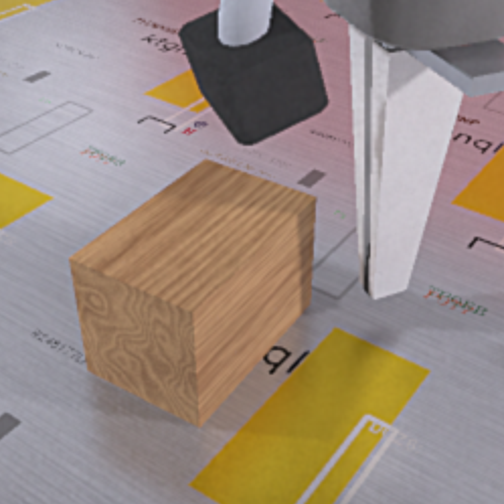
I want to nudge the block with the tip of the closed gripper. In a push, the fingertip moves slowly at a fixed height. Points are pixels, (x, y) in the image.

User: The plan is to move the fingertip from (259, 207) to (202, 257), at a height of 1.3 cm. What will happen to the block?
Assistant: It slides, and turns counterclockwise by about 15° (seen from above).
